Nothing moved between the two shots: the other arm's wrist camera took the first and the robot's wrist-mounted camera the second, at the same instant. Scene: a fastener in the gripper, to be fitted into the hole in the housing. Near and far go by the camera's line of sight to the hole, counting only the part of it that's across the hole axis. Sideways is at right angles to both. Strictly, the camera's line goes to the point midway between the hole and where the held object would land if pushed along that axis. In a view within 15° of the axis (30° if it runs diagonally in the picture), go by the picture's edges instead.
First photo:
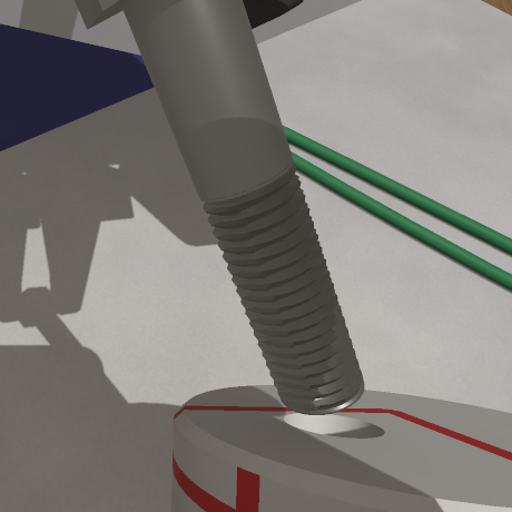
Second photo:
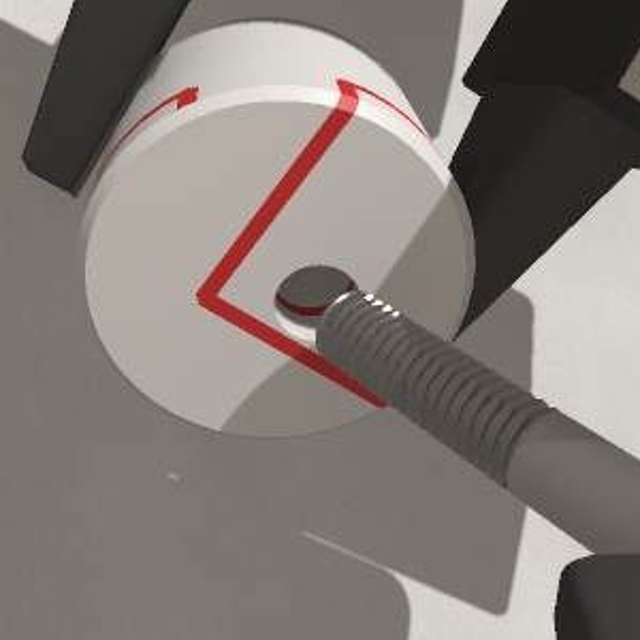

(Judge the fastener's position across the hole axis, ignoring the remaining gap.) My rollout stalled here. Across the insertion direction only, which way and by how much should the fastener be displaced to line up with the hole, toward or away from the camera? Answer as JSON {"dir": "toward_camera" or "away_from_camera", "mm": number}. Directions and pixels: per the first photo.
{"dir": "away_from_camera", "mm": 1.5}
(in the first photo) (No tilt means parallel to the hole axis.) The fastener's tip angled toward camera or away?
away
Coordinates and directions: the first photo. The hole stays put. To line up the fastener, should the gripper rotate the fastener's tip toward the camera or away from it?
Rotate the tip 31° toward the camera.
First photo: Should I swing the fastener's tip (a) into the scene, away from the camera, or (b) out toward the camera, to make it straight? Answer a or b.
b
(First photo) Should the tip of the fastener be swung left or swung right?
It should be swung left.
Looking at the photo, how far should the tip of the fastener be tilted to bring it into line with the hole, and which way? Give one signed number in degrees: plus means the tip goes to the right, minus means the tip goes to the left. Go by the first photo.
-15°
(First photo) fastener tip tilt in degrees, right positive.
15
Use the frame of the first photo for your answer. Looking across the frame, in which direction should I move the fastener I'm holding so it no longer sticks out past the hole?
To the right.
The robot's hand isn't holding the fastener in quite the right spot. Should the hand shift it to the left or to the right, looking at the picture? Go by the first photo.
It should shift it to the right.
